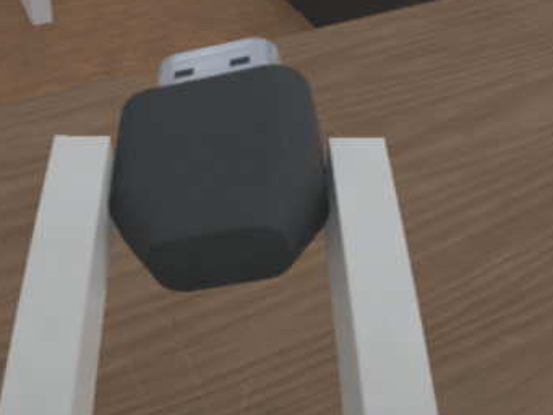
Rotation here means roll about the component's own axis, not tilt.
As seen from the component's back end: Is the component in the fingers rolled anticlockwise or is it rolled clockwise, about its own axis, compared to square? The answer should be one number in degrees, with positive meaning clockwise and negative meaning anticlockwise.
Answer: -16
